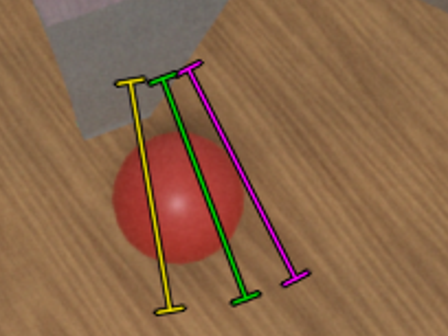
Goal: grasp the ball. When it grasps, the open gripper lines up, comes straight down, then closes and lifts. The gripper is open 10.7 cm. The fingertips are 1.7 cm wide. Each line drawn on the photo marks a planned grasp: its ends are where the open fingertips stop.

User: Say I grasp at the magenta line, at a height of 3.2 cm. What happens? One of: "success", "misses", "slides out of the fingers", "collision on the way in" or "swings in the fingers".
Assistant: slides out of the fingers
